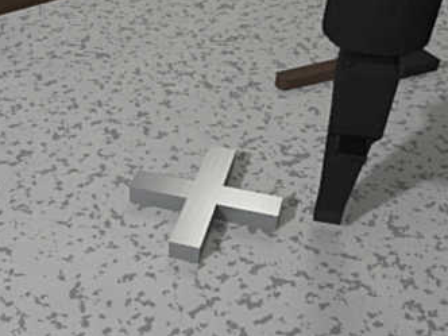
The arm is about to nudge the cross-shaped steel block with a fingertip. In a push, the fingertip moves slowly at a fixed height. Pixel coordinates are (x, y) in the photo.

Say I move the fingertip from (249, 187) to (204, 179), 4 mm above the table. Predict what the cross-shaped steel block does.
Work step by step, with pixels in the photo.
In the photo, it goes mostly left.
The center of mass is at (204, 199).
The push's line passes above the center of mass.
Pushing left, above the center of mass, turns it counterclockwise.
Answer: It slides, and turns counterclockwise by about 25° (seen from above).
